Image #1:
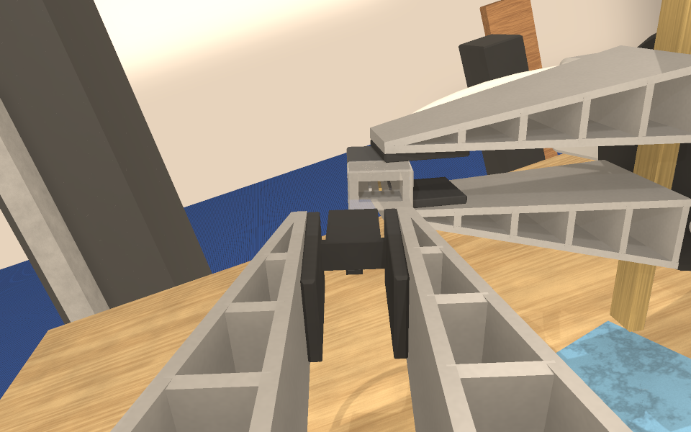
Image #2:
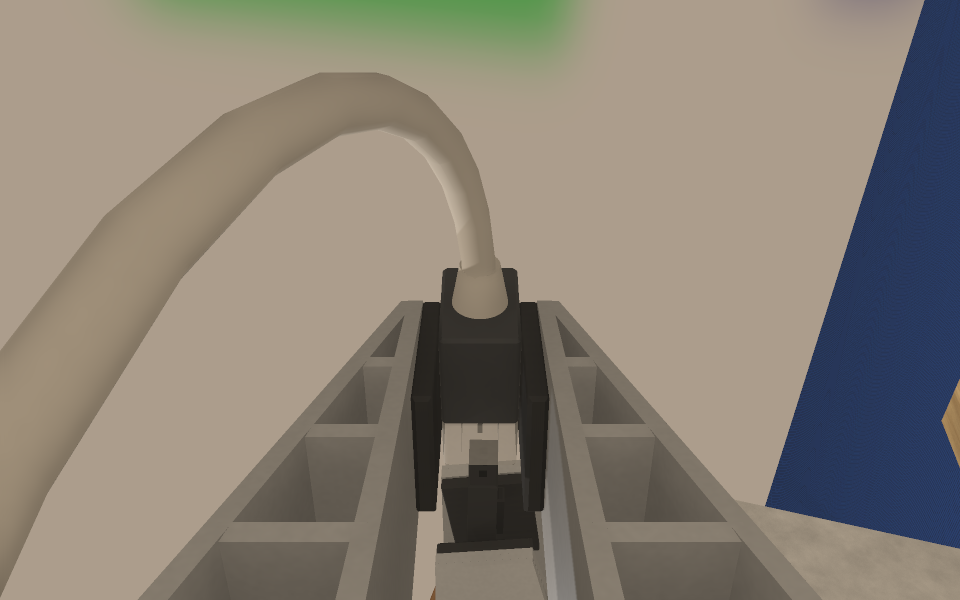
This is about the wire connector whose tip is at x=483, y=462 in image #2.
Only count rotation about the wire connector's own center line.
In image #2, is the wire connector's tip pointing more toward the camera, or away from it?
toward
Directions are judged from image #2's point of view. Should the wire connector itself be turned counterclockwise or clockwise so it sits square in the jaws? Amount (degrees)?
0 degrees
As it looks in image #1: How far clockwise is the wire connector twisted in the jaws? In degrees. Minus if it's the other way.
0
